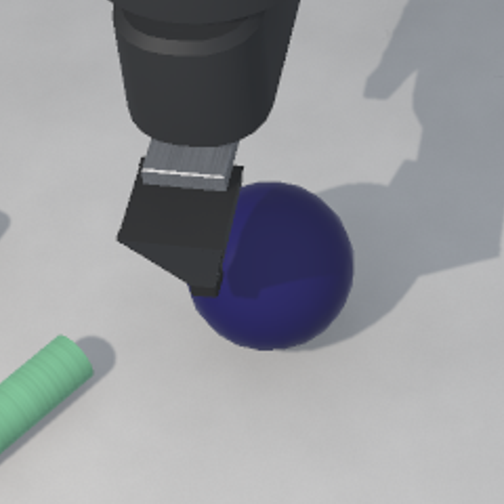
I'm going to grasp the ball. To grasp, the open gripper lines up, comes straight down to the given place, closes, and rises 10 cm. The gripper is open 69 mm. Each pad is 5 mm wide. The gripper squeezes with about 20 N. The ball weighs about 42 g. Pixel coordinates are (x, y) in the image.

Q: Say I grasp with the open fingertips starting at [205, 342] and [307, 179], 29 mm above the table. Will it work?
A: Yes.
